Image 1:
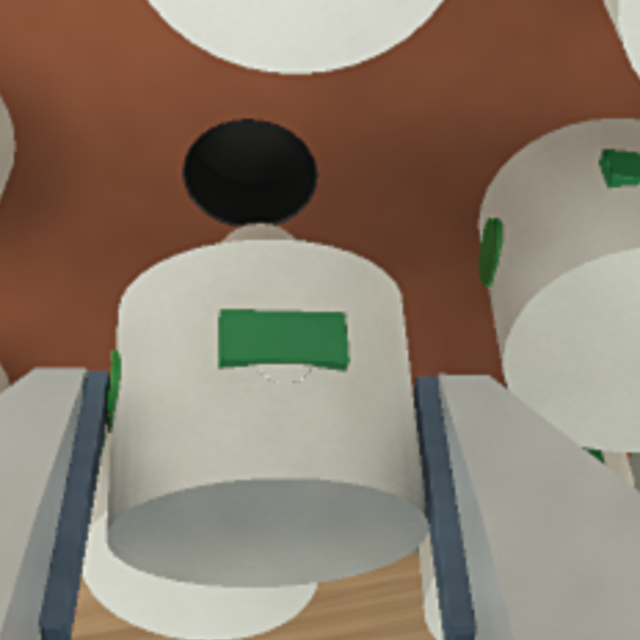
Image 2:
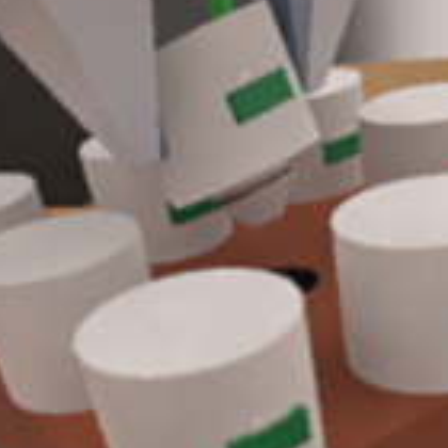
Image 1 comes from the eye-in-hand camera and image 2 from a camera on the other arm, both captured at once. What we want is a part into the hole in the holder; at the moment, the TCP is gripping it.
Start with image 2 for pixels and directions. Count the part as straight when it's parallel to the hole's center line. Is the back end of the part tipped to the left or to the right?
left
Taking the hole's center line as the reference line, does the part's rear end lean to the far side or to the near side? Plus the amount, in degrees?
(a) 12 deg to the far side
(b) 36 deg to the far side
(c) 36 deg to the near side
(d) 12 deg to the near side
a
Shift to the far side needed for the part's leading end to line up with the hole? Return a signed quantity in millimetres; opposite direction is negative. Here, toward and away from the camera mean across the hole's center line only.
2
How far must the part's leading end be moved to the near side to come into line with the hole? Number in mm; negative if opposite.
-2
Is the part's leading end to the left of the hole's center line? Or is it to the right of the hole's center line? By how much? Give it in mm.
1 mm left
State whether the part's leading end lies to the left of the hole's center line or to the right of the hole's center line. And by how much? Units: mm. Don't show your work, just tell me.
1 mm left
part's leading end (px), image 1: (258, 241)
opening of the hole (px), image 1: (250, 175)
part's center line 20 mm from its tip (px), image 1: (263, 405)
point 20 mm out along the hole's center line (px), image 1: (240, 281)
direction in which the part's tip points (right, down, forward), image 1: [-0.04, -0.77, 0.64]
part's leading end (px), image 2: (266, 219)
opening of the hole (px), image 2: (279, 283)
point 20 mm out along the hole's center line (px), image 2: (264, 187)
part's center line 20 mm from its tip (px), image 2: (222, 117)
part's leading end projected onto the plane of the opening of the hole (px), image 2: (277, 287)
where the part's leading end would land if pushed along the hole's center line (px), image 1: (264, 167)
